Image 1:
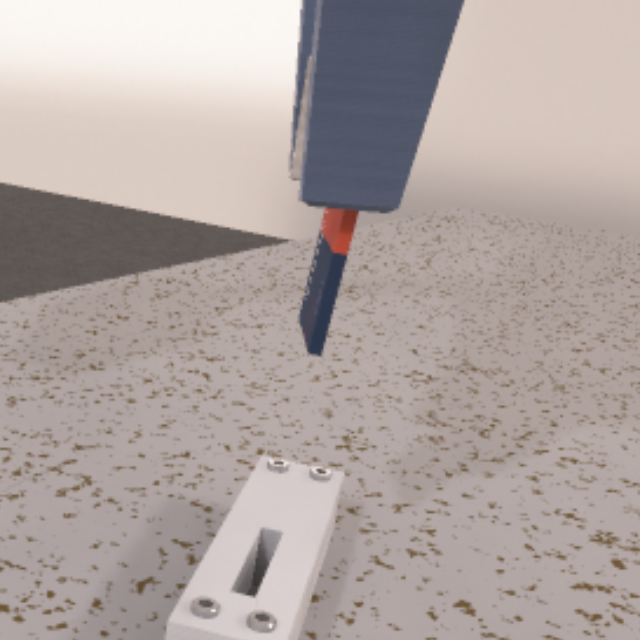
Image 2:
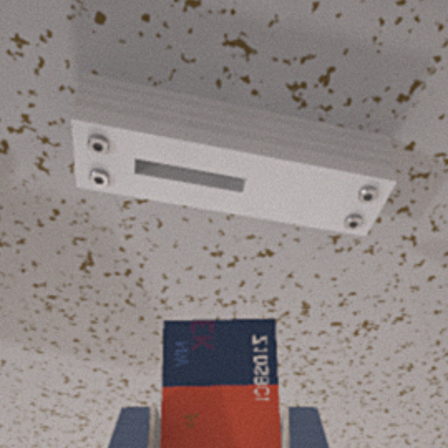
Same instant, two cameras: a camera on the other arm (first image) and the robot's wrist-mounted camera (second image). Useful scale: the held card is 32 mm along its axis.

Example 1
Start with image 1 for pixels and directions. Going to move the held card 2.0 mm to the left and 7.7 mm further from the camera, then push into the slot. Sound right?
No. That move goes the wrong way. Swing the held card's tail end 4° to the left, pivoting on its leading end. Roll it 12° clockwise, as seen from its tail end. Move the held card 2.0 mm to the left and 7.7 mm nearer to the camera. Then push it straight in.
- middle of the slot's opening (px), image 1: (258, 559)
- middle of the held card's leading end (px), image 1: (308, 336)
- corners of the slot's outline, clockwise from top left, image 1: (261, 527), (283, 532), (255, 597), (230, 591)
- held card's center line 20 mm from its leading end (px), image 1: (340, 212)
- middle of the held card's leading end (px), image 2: (219, 321)
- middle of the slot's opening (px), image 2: (190, 176)
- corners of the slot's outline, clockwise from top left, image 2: (134, 158), (246, 178), (242, 192), (134, 173)
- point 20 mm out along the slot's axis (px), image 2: (187, 243)
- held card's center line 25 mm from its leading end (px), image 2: (220, 430)
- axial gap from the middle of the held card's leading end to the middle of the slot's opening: 38.8 mm
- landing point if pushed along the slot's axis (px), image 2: (222, 185)
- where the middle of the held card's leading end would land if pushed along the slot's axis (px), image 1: (273, 542)
